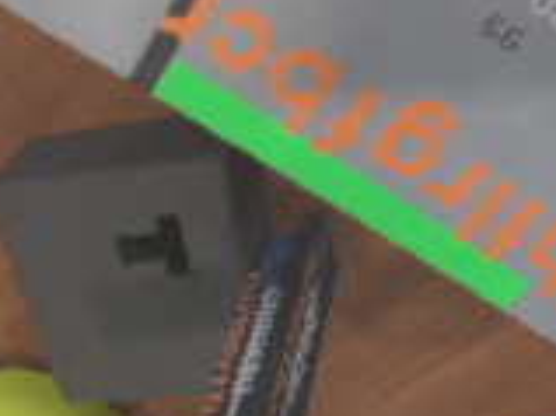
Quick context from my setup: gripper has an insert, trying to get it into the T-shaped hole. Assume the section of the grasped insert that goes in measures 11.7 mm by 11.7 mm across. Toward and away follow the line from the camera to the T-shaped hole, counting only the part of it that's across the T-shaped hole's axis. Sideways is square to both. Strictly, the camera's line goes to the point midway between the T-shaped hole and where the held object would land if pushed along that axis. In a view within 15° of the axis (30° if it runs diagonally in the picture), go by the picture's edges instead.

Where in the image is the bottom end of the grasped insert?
[299, 242]
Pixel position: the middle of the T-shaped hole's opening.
[151, 249]
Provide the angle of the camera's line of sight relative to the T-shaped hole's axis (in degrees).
36
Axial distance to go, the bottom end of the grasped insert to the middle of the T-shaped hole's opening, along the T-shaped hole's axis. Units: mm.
1 mm
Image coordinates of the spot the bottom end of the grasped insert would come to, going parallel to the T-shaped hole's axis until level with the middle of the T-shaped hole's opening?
[300, 239]
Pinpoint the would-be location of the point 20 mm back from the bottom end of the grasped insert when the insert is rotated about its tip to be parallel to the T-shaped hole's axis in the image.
[280, 306]
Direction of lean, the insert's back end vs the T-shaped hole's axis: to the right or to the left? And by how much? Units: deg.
0°
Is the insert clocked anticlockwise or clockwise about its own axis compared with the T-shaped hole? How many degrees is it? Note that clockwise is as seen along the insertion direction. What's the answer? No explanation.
4° anticlockwise
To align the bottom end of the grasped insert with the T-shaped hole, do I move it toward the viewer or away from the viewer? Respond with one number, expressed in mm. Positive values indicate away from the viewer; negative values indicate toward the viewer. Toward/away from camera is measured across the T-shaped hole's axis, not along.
14
